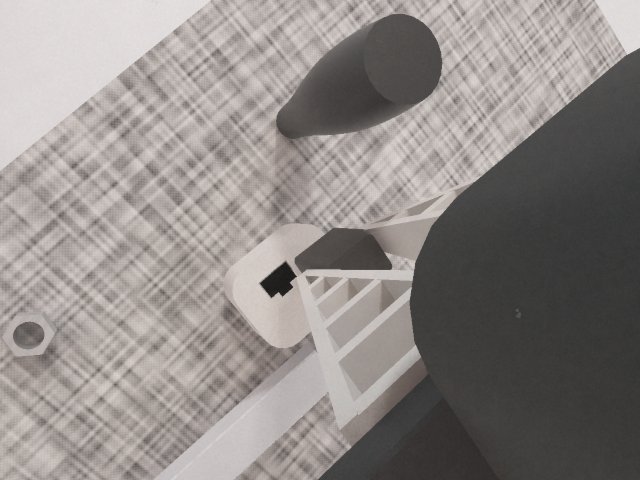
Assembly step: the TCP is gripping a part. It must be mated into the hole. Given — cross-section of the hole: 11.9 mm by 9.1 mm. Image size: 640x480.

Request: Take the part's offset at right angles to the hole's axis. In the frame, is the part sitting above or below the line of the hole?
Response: Above
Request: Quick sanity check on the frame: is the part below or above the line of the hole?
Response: Above
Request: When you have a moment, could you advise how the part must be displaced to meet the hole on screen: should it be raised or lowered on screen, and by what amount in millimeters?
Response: Lowered, 11 mm
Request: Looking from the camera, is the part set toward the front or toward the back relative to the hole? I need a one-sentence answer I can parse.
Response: It is set toward the back.
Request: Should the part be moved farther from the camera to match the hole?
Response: No
